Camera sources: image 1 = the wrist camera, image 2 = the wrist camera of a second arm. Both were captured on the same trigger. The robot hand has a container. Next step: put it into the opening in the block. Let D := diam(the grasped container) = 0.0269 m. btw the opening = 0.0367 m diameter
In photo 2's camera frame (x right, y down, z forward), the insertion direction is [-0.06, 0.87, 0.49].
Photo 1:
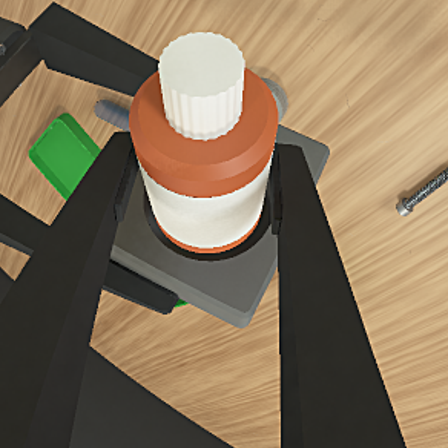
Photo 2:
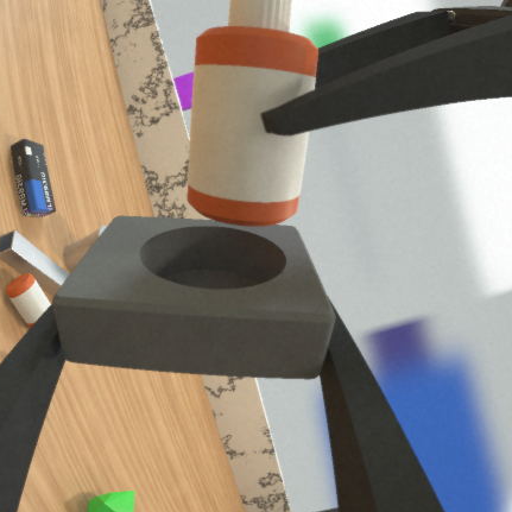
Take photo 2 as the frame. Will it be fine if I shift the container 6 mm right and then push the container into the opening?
No. That move goes the wrong way. Shift the container 6 mm left. Then guide it straight in.
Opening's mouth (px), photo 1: (209, 198)
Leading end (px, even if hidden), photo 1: (207, 204)
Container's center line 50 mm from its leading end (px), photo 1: (202, 78)
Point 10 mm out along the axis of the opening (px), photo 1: (209, 181)
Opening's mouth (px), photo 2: (213, 252)
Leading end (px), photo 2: (241, 209)
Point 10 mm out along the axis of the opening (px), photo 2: (215, 214)
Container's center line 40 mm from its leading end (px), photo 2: (257, 43)
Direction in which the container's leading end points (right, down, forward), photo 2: [-0.07, 0.86, 0.51]
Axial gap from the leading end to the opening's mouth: 11 mm
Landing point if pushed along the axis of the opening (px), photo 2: (238, 249)
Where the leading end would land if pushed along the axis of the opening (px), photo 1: (207, 221)
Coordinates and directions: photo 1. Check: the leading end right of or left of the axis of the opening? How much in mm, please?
0 mm
